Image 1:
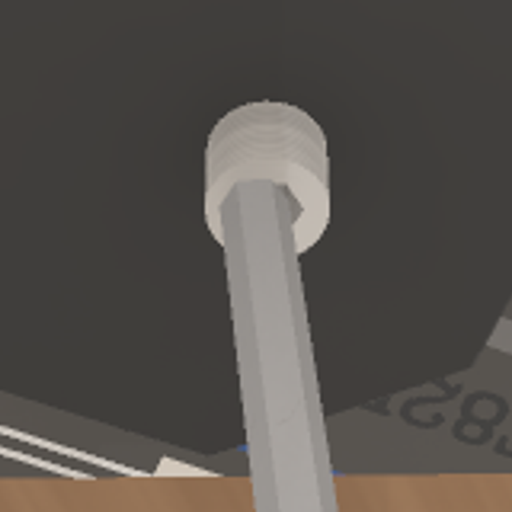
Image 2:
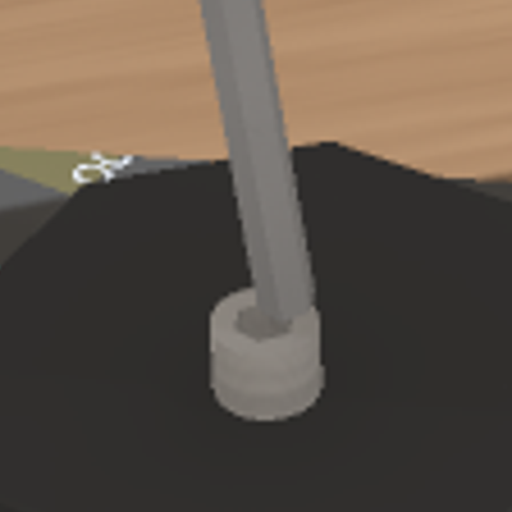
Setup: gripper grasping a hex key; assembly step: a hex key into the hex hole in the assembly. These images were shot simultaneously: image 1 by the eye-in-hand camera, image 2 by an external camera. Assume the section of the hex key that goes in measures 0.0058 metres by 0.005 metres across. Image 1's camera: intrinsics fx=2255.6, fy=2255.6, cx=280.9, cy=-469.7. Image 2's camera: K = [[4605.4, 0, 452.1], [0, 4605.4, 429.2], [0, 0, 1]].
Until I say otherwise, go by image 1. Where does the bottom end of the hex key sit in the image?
[253, 200]
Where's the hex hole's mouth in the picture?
[267, 209]
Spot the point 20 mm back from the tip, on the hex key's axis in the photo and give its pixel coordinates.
[278, 383]
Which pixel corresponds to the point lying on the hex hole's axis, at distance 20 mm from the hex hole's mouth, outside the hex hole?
[268, 376]
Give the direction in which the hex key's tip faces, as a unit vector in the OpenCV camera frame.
[-0.11, -0.42, 0.90]
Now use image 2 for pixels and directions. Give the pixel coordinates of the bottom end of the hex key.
[287, 303]
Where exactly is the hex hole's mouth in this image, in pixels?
[264, 321]
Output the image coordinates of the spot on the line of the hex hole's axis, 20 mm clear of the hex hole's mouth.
[255, 156]
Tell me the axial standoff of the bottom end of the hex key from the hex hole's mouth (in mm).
1.5
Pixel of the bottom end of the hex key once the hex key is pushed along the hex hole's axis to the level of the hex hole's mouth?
[287, 315]
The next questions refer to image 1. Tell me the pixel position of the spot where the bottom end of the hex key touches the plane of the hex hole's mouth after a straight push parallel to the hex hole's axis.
[253, 189]
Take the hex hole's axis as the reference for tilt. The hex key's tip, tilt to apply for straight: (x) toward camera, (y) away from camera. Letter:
y
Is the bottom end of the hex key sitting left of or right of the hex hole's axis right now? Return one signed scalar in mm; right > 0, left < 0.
-1.2
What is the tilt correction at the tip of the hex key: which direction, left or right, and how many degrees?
Right, 5°
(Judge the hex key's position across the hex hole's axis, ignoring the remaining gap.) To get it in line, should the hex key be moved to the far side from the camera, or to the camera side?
To the far side from the camera, 2.1 mm.
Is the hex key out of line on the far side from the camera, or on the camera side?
On the camera side, 2.1 mm.
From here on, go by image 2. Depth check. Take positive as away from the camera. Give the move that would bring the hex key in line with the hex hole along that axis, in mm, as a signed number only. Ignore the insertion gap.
-0.7
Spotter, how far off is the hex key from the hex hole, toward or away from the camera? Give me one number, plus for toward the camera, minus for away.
-0.7 mm
